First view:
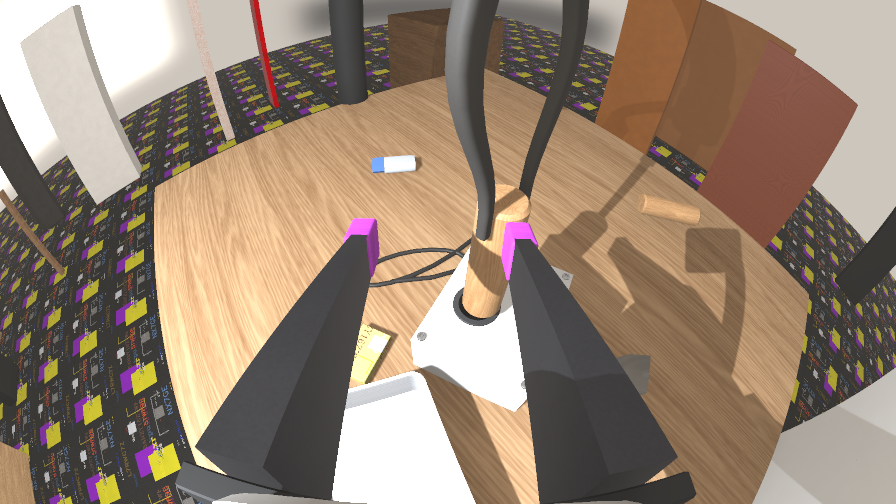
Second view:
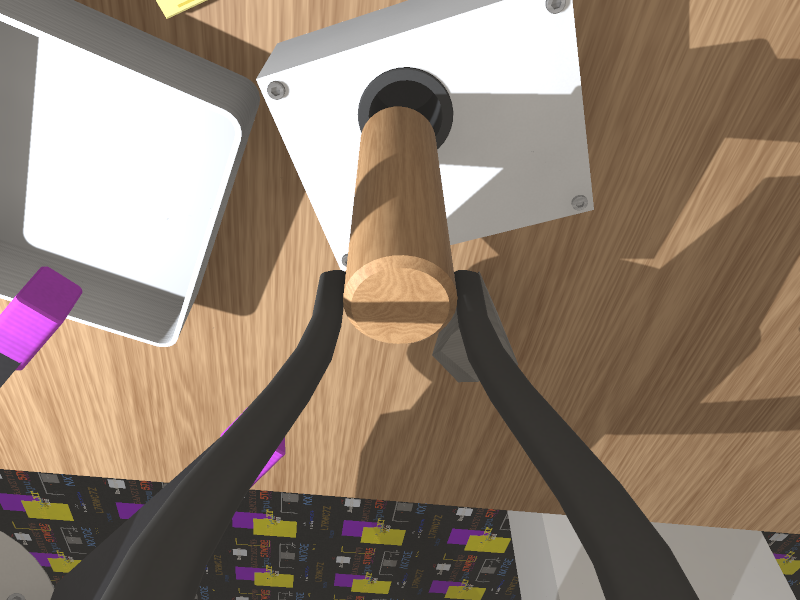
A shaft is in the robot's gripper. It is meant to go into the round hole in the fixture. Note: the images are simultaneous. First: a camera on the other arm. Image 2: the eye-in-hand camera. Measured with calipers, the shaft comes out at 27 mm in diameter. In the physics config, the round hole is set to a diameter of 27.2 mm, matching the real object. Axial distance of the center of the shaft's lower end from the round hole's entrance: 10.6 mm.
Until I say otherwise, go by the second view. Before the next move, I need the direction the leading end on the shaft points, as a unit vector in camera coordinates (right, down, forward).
[-0.01, -0.63, 0.78]

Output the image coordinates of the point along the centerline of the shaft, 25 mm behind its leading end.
[398, 173]

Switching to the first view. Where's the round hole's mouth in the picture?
[477, 304]

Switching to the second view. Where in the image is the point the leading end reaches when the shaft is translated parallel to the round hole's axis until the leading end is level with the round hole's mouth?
[398, 129]

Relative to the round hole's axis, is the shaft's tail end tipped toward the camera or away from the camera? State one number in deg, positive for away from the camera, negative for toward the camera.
0

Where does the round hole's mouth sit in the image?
[405, 117]

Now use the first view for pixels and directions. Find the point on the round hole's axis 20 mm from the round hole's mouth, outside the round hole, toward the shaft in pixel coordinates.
[480, 288]

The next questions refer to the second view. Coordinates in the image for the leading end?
[398, 141]

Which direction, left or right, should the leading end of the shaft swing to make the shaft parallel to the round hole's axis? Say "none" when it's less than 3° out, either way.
none

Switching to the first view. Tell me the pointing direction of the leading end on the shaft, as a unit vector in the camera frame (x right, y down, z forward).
[-0.05, 0.65, 0.76]

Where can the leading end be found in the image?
[481, 302]

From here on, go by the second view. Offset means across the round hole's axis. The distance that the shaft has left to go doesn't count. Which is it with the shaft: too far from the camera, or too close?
Too far from the camera, 4.6 mm.

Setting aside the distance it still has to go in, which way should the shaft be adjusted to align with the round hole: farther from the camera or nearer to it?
Nearer

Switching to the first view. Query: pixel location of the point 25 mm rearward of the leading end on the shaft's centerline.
[486, 281]

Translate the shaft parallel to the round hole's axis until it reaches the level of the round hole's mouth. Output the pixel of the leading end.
[479, 310]

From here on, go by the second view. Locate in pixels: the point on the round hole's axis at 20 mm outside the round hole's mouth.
[406, 139]

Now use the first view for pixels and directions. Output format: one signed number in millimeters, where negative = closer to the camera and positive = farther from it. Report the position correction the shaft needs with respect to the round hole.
4.7
